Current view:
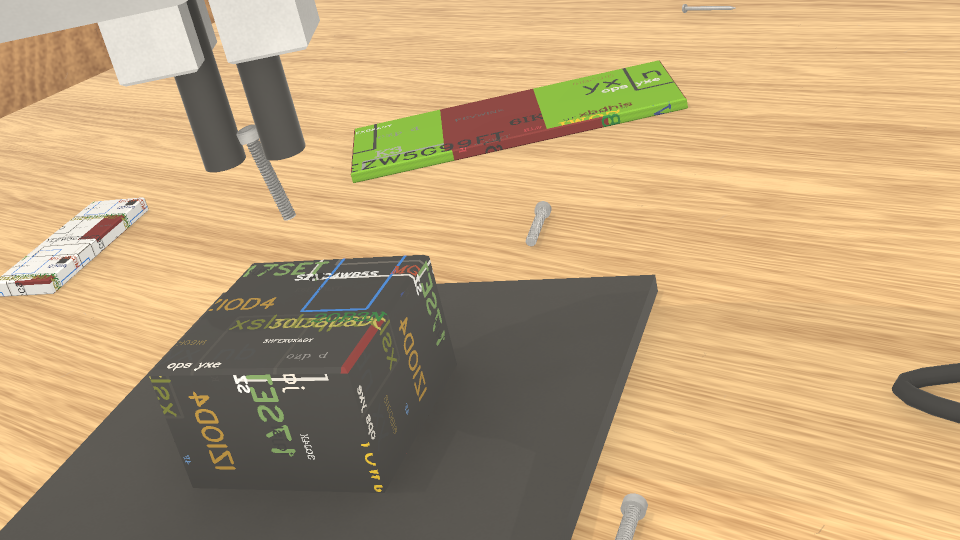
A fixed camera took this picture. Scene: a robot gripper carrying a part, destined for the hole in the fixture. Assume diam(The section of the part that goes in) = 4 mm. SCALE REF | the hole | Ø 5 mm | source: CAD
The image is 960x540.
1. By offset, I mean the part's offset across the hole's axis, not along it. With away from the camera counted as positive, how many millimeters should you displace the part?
2 mm
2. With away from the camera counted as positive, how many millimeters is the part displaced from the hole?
-2 mm
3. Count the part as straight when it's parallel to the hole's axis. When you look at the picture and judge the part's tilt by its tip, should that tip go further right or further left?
The tip should go further left.
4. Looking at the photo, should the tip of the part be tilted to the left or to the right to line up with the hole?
To the left.
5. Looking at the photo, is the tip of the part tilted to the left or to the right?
To the right.
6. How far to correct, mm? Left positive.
-2 mm
